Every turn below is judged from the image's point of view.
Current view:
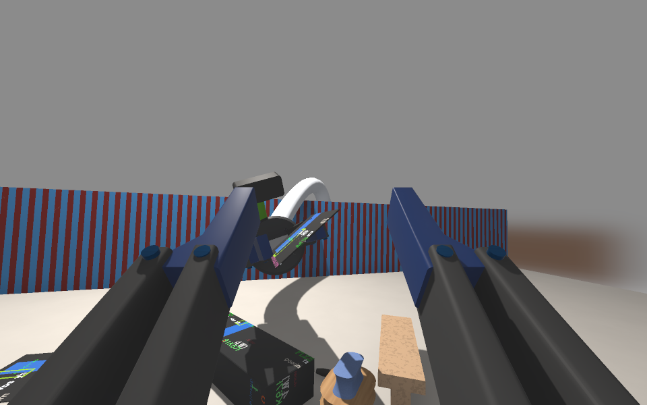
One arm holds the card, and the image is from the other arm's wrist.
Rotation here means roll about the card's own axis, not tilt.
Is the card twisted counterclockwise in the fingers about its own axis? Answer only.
Yes
